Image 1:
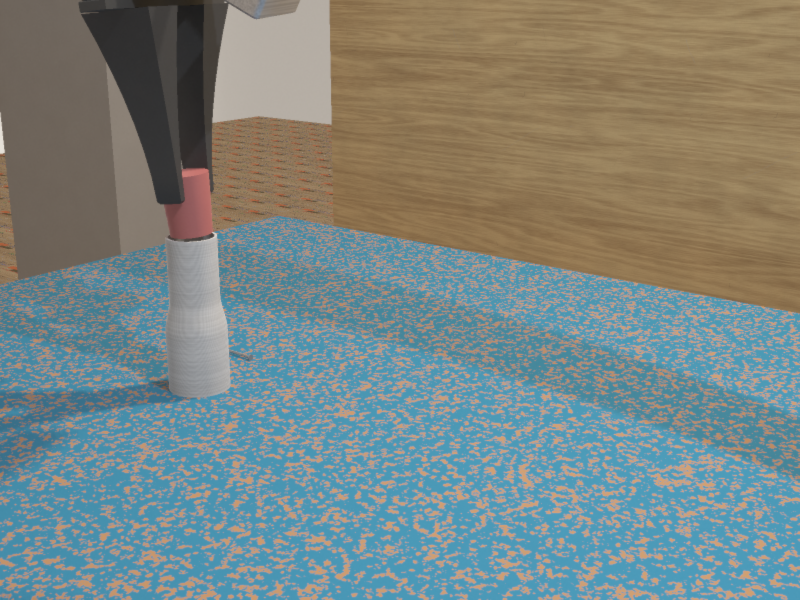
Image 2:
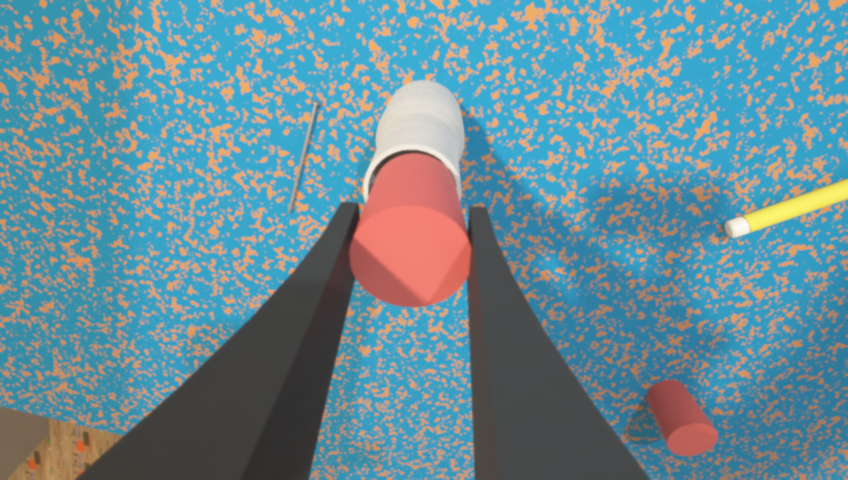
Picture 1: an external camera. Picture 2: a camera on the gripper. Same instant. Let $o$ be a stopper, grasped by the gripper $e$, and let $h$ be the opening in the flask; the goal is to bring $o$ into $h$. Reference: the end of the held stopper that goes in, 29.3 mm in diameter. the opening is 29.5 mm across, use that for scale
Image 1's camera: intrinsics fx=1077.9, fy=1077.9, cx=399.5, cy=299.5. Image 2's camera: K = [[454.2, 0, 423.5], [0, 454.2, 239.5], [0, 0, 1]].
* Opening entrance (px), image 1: (191, 236)
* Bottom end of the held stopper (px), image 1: (191, 233)
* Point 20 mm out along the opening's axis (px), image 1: (189, 205)
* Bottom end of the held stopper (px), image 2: (414, 192)
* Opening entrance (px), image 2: (412, 192)
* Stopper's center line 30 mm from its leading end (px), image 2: (411, 241)
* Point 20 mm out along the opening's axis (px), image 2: (408, 218)
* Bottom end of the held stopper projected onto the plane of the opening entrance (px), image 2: (415, 190)
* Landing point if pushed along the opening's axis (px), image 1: (191, 236)

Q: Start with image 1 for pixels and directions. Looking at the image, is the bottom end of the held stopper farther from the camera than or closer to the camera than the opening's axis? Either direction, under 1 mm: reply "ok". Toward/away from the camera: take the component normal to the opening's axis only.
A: Closer

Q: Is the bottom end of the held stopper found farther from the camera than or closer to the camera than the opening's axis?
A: Closer

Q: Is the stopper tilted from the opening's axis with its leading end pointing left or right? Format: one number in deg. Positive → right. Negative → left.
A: +4

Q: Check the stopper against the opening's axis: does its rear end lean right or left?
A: Left

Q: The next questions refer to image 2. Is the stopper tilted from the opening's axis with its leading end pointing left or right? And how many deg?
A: Left, 2°

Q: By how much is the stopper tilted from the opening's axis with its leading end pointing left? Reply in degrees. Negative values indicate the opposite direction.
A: +2
